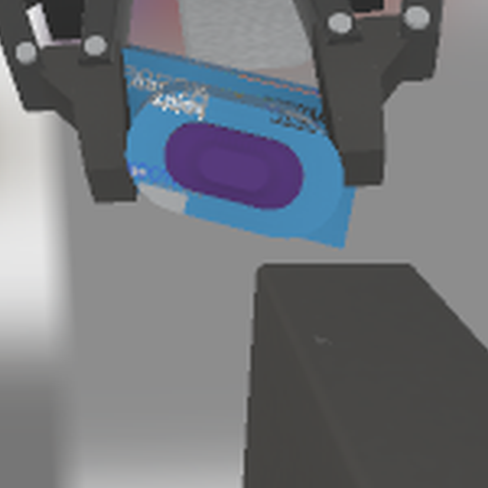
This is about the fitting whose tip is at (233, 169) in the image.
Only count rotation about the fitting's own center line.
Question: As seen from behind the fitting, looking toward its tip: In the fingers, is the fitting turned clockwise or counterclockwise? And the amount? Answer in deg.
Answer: Counterclockwise, 19°
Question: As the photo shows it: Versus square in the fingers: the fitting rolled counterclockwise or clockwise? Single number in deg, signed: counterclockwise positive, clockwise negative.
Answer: -19
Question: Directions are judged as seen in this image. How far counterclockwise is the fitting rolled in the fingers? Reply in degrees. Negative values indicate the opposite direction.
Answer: -19
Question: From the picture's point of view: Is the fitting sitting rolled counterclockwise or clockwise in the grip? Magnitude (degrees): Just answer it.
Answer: Clockwise, 19°
